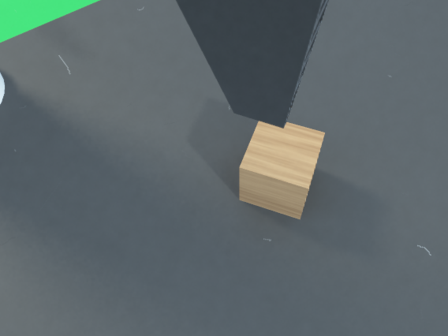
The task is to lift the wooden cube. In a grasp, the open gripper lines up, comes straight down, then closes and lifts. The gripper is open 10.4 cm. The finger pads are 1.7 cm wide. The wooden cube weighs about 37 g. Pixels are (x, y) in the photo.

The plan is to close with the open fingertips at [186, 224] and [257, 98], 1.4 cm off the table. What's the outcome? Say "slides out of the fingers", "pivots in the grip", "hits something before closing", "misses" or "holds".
misses
